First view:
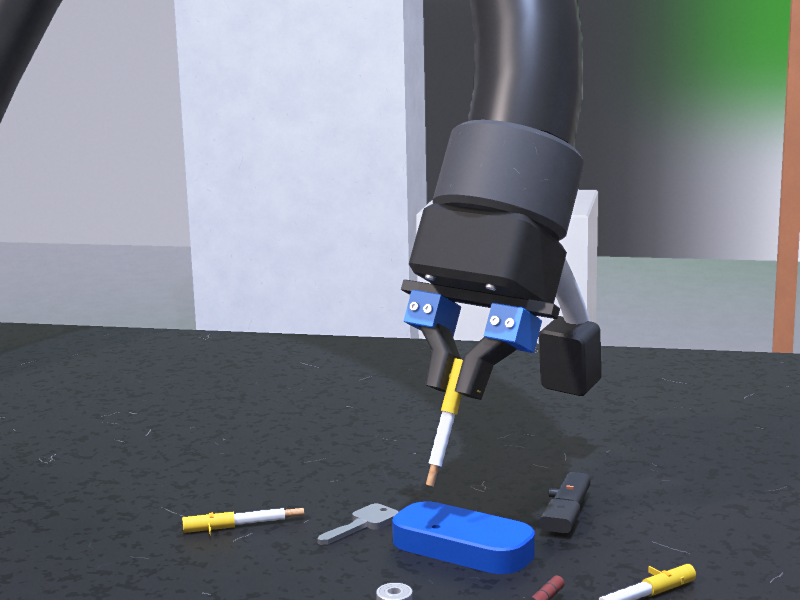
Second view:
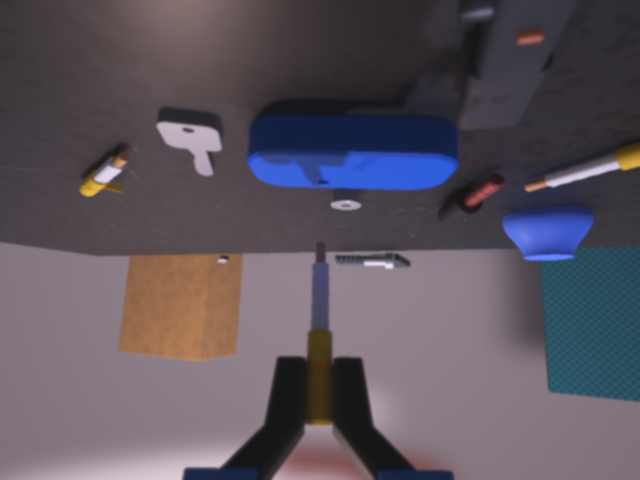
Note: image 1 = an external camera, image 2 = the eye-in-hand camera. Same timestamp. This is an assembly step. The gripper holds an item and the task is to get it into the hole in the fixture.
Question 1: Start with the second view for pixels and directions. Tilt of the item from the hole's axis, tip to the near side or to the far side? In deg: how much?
far side, 28°
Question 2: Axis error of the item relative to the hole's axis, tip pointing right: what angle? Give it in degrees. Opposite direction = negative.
-1
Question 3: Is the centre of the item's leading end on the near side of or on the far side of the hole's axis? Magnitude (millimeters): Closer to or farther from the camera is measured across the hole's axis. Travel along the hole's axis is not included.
far side, 5 mm
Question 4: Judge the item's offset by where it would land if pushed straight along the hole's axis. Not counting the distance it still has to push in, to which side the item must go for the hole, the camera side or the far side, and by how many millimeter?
To the camera side, 5 mm.
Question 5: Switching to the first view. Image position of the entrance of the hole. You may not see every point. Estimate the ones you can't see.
(436, 526)
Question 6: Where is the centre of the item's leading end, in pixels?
(429, 485)
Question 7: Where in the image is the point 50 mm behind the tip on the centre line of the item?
(456, 385)
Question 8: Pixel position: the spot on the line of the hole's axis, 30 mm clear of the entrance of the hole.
(435, 469)
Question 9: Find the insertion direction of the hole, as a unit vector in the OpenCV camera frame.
[0.02, 0.97, 0.25]
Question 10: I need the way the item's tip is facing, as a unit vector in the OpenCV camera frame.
[-0.26, 0.95, -0.15]
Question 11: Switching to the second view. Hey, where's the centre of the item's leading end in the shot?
(320, 244)
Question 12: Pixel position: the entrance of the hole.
(323, 182)
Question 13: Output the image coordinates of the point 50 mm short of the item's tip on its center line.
(319, 376)
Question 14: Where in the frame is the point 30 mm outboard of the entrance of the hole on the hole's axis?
(320, 260)
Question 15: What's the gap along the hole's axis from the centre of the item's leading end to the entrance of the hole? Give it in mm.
23 mm
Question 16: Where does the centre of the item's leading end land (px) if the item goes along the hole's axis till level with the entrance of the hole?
(323, 186)
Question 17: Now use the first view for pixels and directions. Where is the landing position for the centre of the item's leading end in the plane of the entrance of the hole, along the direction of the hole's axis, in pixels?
(430, 530)
